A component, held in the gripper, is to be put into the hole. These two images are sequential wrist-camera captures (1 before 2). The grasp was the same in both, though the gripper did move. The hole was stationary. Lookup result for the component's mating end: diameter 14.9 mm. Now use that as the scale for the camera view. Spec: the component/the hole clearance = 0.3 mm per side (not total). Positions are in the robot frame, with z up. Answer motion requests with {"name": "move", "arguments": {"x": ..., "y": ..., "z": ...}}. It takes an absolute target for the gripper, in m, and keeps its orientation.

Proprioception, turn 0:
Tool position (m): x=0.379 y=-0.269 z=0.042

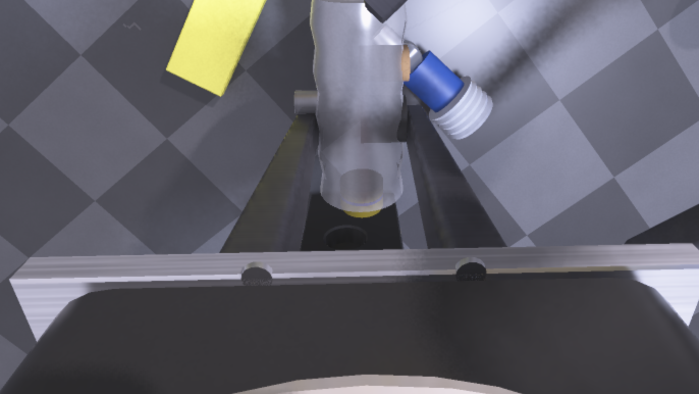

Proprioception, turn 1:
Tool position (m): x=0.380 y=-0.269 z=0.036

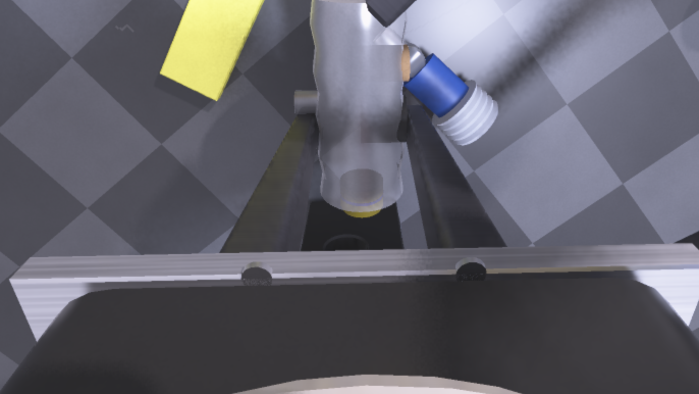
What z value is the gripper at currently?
0.036 m
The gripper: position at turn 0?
x=0.379 y=-0.269 z=0.042
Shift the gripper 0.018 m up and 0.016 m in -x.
{"name": "move", "arguments": {"x": 0.364, "y": -0.269, "z": 0.054}}
